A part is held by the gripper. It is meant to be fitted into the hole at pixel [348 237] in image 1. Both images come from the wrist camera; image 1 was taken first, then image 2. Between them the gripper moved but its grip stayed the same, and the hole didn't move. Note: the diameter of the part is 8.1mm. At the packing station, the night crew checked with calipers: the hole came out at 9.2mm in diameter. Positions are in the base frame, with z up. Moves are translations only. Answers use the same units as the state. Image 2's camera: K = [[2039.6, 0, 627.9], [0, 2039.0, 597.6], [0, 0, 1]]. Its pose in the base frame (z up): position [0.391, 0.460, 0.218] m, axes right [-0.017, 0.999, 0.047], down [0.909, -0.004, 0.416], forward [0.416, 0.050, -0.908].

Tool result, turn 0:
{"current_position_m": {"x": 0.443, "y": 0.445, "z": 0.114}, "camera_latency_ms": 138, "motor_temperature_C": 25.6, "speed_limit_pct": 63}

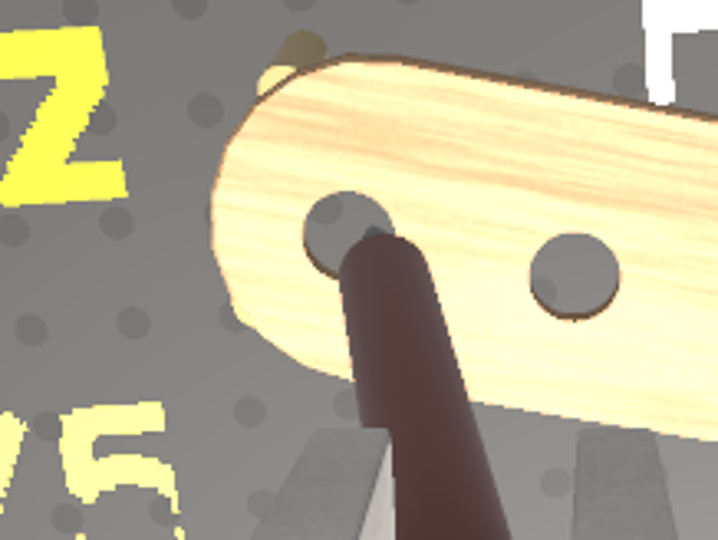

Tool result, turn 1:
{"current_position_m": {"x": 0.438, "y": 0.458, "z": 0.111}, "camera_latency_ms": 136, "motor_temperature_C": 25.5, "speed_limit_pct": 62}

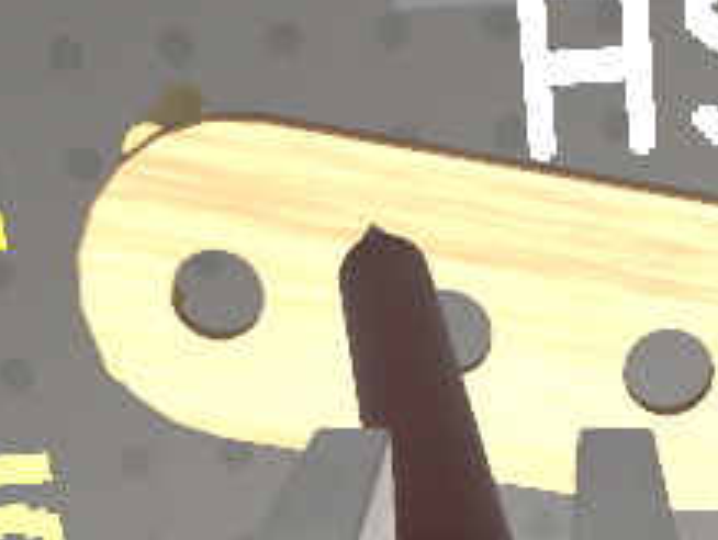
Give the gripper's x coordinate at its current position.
0.438 m
